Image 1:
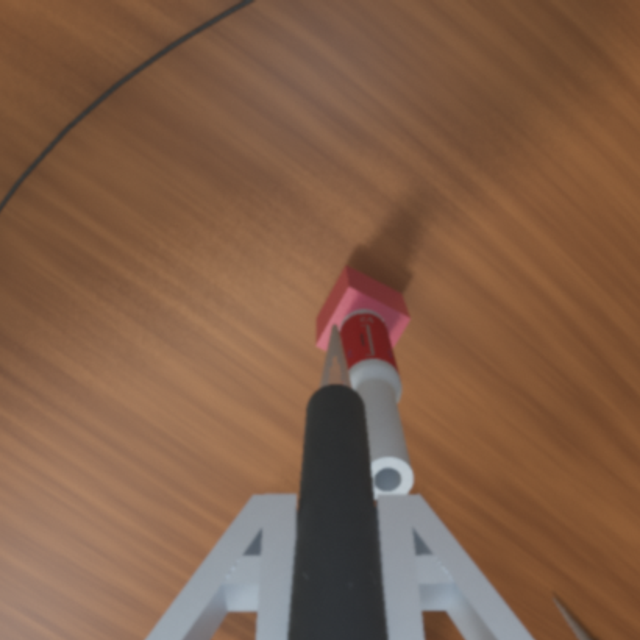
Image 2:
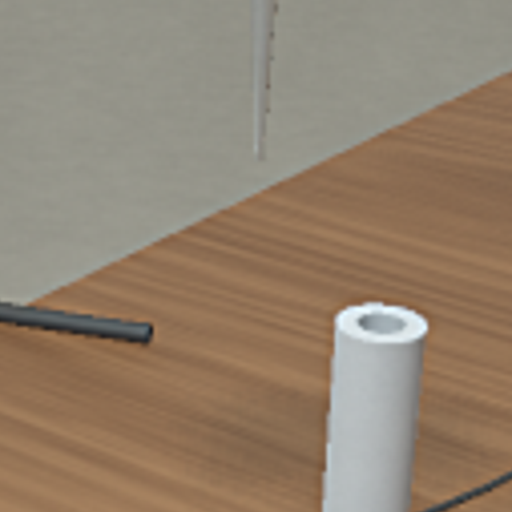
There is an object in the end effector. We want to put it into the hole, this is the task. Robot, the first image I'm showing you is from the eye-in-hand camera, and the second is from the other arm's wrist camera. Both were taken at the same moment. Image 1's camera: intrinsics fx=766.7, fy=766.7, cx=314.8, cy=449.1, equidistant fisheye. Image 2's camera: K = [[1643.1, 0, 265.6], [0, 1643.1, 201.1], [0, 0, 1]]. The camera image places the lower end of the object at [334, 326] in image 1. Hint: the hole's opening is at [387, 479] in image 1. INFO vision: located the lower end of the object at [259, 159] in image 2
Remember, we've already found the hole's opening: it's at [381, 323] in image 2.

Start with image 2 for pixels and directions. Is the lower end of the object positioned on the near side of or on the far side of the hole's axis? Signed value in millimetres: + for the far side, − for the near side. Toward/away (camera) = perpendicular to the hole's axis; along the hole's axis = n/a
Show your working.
Image 2: tip at [259, 159], hole at [381, 323]
Image 1: tip at [334, 326], hole at [387, 479]
Let g be the gap along the axis, d the offset away from image 2's camera, and s the offset to the right in image 2
s ≈ -18.3 mm
In image 2 it looks 22.6 mm out along the axis: 0.91 g + 0.41 d + 0.02 s = 22.6
In image 1 it looks -30.9 mm out along the axis: 0.52 g - 0.81 d + 0.28 s = -30.9
Solving: g = 8.5 mm, d = 37.2 mm
Final answer: +37.2
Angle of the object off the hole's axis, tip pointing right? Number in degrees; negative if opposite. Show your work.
Tip at [259, 159]
10 mm back along its center line: [260, 94]
If it were straight, that would be at [262, 95]
The difference has a component of 2.0 px left
At about 6.79 px/mm, that's 2.0 / 6.79 = 0.3 mm
Its rear end leans asin(0.3 / 10) = 2° that way, so its tip points right
Final answer: +2
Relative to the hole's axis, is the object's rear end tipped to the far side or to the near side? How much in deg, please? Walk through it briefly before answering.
If it were straight, the object would be seen about 71° from end-on
It's seen about 75° from end-on
Its rear end leans 75 - 71 = 4° to the far side, so its tip points to the near side
Final answer: Far side, 4°
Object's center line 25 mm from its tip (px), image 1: [335, 367]
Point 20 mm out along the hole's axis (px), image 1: [395, 529]
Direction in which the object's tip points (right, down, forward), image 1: [0.02, -0.42, 0.91]
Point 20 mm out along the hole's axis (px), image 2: [393, 177]
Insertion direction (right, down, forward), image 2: [-0.05, 0.94, 0.35]
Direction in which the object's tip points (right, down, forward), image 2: [-0.02, 0.96, 0.29]
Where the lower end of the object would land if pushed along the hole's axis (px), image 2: [256, 212]
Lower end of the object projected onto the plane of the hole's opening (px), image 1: [333, 313]
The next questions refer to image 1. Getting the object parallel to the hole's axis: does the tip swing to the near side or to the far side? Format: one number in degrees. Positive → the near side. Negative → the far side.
+4
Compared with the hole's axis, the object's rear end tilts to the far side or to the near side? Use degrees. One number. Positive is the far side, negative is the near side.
-4
